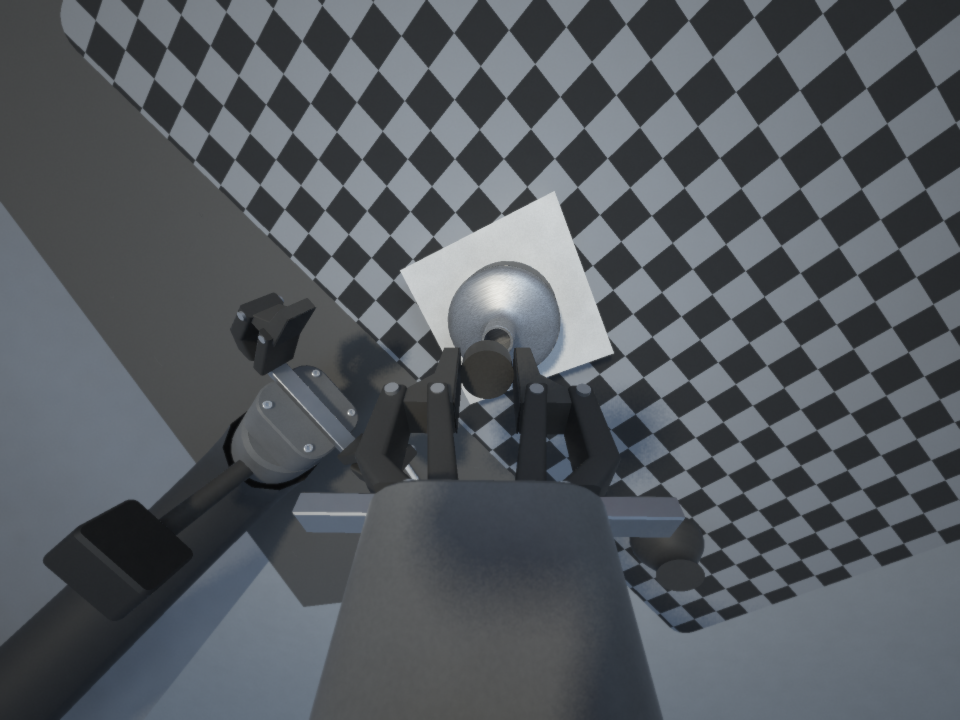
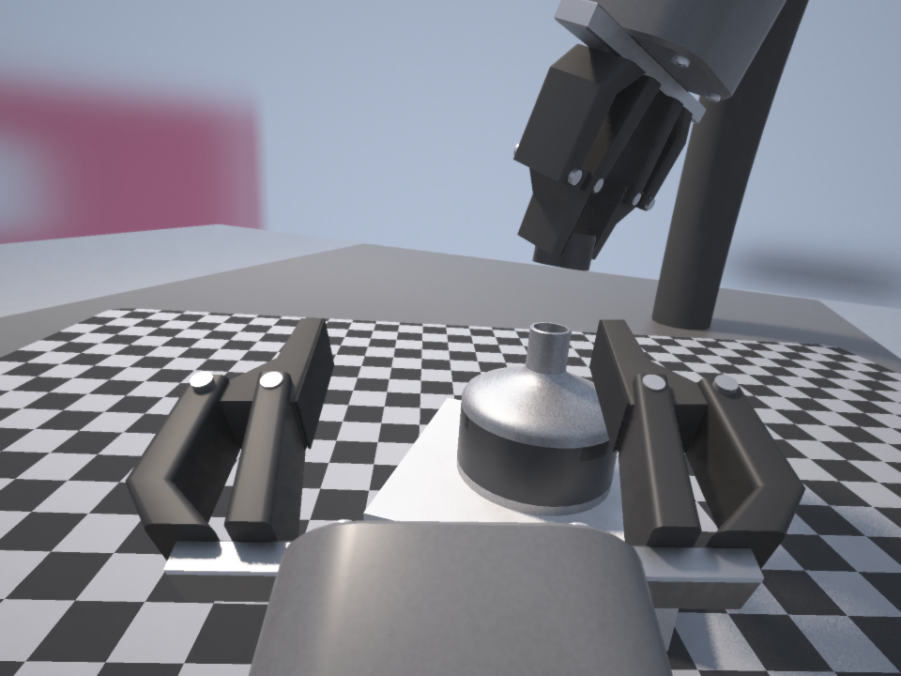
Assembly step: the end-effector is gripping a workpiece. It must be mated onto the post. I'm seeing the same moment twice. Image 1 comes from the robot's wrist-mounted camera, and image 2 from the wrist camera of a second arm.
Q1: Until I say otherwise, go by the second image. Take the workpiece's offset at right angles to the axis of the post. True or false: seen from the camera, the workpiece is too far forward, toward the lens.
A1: True

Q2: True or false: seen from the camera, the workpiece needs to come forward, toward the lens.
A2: False

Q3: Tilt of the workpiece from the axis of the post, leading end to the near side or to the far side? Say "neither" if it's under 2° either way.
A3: near side

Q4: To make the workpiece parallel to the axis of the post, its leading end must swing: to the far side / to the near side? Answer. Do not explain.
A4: far side
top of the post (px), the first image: [497, 341]
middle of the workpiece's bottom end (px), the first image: [487, 363]
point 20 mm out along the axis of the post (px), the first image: [492, 356]
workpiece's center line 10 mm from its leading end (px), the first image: [487, 372]
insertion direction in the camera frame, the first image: [0.15, -0.36, 0.92]
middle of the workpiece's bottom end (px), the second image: [560, 265]
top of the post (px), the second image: [550, 327]
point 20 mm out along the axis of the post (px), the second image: [557, 276]
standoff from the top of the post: 24 mm
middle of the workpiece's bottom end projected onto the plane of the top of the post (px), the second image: [551, 329]
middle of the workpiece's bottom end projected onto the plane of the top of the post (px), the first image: [493, 344]

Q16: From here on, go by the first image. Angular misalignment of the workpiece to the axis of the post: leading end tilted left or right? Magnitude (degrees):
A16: 7.2° left
